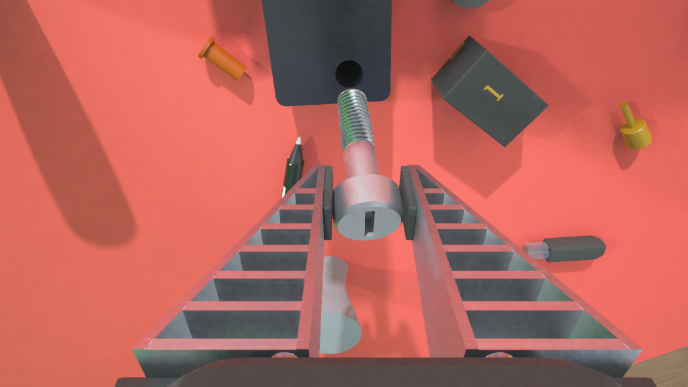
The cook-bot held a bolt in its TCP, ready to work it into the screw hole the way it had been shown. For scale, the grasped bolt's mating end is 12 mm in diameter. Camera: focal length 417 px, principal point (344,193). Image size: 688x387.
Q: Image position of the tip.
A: (351,99)
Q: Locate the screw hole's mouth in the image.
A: (349,74)
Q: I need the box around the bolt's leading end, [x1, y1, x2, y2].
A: [337, 88, 365, 110]
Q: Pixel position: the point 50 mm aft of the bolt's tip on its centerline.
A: (366,202)
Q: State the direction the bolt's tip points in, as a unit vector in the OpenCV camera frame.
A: [-0.09, -0.81, 0.58]
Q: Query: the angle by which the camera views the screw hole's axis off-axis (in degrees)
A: 17°
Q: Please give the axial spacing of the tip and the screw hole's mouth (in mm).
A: 33 mm
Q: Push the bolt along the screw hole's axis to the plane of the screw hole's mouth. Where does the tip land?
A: (349,74)
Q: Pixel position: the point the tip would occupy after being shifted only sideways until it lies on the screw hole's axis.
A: (351,99)
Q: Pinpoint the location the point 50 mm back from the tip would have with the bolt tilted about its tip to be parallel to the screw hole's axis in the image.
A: (357,159)
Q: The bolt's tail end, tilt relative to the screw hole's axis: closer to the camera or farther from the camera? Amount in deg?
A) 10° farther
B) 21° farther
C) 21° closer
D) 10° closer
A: B
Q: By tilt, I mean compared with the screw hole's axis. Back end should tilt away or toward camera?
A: toward
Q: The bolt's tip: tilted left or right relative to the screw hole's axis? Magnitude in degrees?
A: Left, 1°
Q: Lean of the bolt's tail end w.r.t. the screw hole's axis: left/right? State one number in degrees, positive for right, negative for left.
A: 1
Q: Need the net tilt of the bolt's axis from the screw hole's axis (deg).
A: 21°
